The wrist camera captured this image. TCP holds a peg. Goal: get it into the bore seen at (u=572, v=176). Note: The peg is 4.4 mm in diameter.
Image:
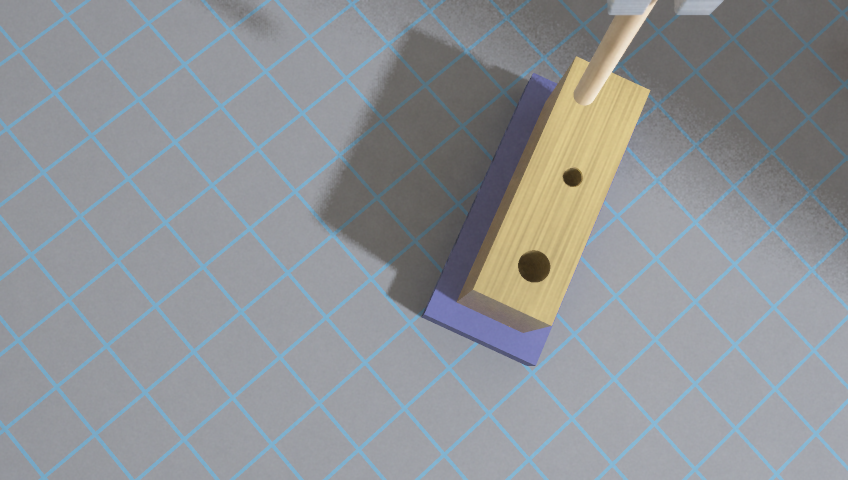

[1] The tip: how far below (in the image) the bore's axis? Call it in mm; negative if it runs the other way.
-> -7.8
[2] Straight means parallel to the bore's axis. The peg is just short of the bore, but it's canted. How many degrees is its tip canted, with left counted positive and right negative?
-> -4°
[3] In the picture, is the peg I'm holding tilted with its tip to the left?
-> No
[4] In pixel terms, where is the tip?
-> (584, 95)
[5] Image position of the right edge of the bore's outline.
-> (581, 177)
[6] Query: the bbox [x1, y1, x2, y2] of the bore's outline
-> [563, 167, 581, 186]
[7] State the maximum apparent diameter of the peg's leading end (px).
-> 22 px
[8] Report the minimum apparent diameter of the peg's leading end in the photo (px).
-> 20 px
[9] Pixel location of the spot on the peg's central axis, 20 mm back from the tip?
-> (607, 55)
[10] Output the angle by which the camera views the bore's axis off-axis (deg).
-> 21°
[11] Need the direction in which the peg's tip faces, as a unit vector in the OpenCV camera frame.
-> [0.00, 0.17, 0.99]
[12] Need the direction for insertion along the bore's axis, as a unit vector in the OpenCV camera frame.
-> [-0.07, 0.17, 0.98]
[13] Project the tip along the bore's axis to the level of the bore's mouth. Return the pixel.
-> (543, 146)
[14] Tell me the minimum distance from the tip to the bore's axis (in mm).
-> 10.5 mm
